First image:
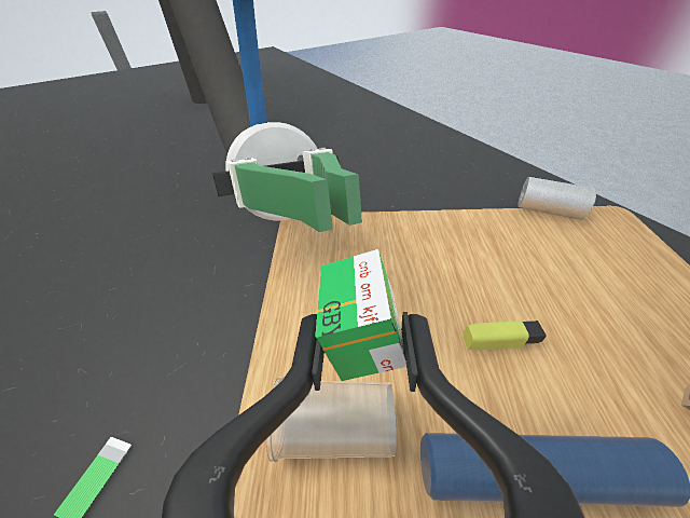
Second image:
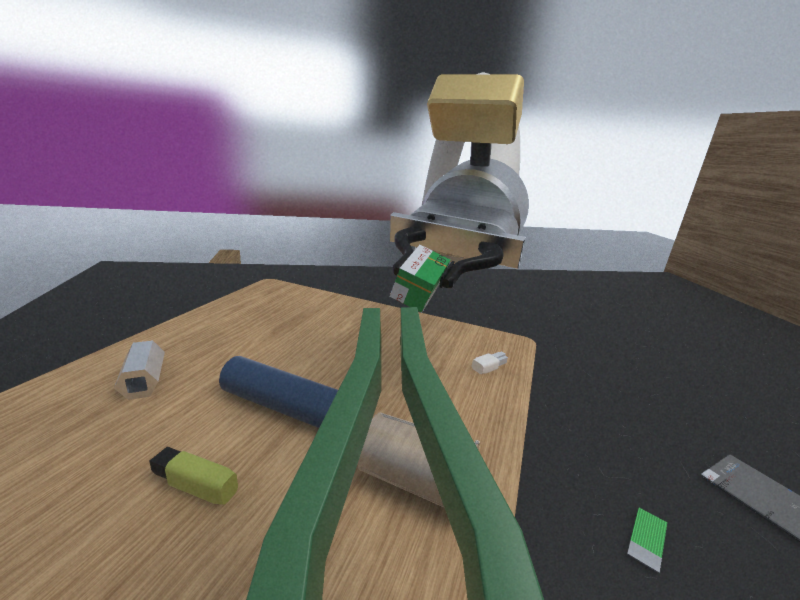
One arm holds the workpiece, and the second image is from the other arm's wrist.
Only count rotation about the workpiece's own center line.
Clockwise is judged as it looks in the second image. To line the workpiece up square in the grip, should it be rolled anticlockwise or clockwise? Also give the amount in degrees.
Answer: Anticlockwise, 17°

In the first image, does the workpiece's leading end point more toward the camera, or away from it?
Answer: Away

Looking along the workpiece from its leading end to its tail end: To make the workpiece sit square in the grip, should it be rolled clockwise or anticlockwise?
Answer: Anticlockwise
